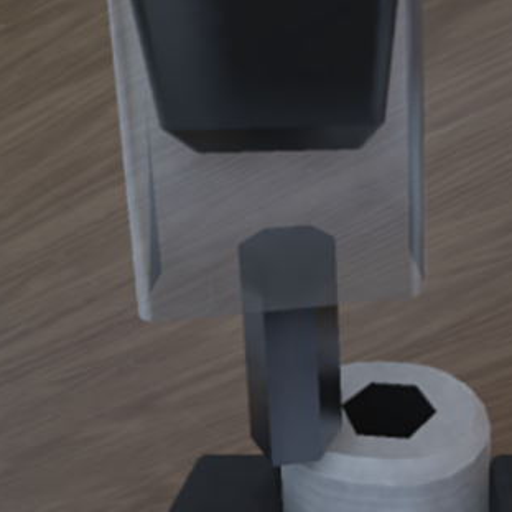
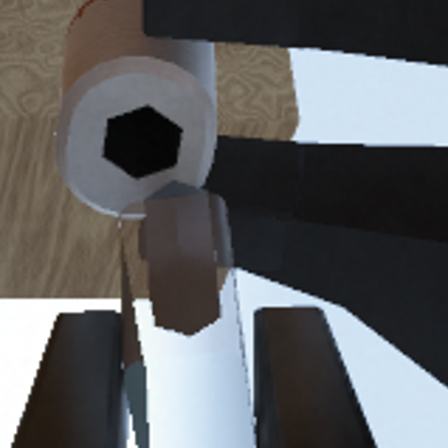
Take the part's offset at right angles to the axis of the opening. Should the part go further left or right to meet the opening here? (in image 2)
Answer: left

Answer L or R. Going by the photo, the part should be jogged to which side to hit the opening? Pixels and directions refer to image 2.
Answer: L

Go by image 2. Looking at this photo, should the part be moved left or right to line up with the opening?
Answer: It should be moved left.

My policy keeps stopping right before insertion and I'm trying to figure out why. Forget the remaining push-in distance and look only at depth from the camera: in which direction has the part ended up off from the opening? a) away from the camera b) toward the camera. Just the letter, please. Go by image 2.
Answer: a

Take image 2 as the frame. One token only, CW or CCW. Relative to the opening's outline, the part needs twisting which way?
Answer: CW

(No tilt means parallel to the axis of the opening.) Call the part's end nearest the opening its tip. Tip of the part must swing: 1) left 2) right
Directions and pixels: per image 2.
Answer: 2
